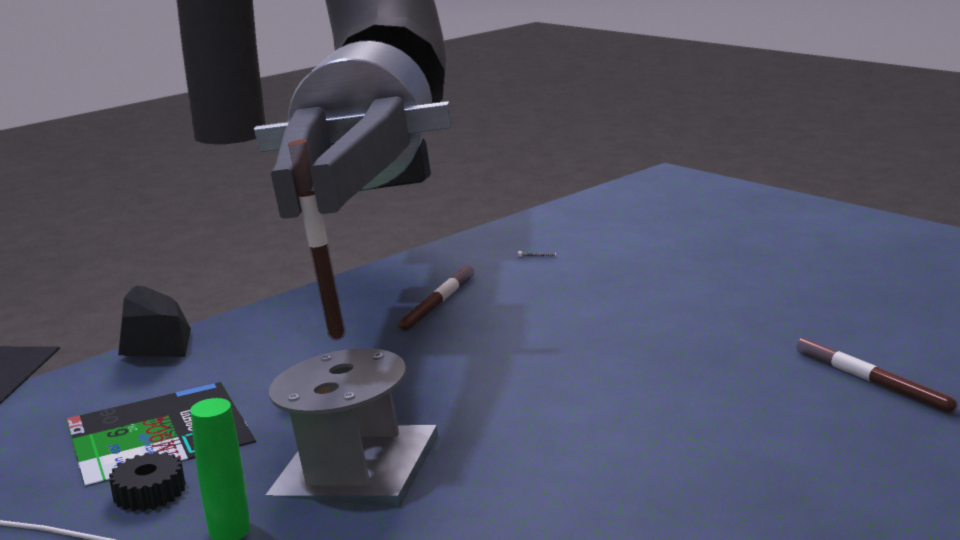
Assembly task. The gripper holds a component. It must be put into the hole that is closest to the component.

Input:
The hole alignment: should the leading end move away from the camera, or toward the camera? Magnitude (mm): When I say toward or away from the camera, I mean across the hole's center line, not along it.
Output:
toward, 0.3 mm
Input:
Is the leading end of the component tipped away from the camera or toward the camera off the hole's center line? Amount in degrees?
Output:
0 deg
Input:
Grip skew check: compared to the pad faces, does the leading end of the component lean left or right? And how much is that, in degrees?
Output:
0 deg
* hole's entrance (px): (341, 368)
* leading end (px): (338, 339)
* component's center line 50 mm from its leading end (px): (318, 243)
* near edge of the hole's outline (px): (342, 373)
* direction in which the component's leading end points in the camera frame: [0.14, 0.93, 0.34]
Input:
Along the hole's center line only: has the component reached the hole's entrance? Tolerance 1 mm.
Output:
no
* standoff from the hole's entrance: 15.2 mm
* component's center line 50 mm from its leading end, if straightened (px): (318, 243)
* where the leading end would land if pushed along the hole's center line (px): (343, 367)
